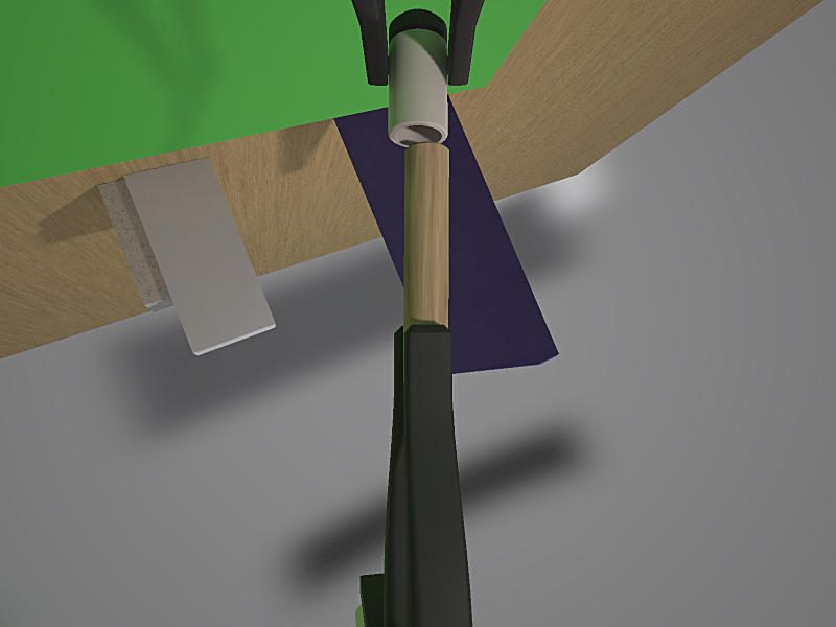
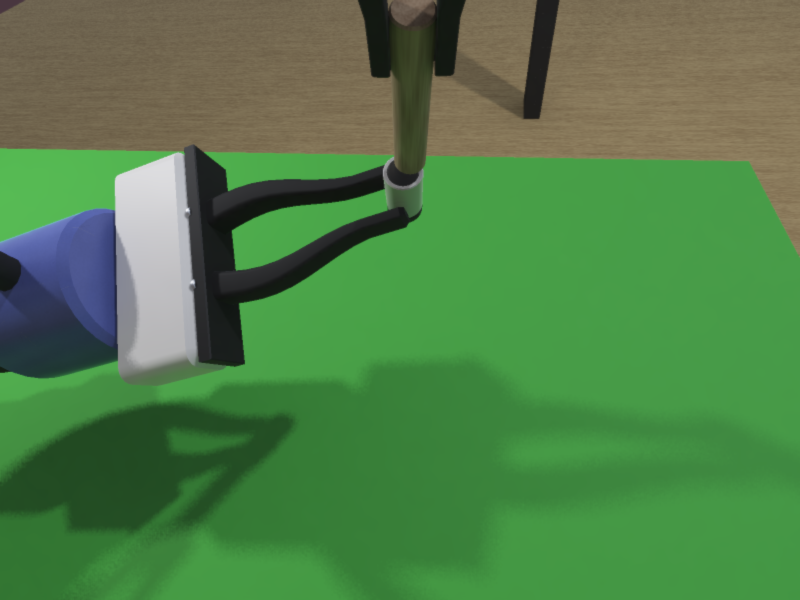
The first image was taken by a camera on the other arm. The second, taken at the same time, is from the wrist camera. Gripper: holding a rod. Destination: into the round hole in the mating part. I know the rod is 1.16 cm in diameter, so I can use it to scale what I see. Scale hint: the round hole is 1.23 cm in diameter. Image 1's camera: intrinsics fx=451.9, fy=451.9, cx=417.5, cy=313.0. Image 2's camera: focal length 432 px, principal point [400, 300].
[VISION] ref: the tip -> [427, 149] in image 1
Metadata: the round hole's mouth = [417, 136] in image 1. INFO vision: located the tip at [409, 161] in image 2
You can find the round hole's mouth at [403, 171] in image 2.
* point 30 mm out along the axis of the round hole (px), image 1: [417, 252]
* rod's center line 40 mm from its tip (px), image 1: [426, 301]
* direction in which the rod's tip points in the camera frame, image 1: [0.01, -1.00, 0.03]
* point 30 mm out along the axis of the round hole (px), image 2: [400, 117]
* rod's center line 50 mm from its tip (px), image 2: [412, 49]
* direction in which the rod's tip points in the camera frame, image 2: [0.01, 0.27, 0.96]
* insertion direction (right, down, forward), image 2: [0.03, 0.27, 0.96]
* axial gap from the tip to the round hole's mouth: 0.0021 m
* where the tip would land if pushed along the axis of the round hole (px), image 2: [410, 164]
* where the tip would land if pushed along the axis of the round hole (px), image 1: [427, 141]
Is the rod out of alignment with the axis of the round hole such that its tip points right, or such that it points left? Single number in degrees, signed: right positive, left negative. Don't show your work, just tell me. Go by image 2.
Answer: -1
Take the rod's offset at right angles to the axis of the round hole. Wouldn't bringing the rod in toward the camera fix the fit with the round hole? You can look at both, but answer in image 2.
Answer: Yes
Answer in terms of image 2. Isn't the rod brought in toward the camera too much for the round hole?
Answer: No
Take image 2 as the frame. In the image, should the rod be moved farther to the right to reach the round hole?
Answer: No
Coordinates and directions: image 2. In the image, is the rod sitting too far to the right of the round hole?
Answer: Yes
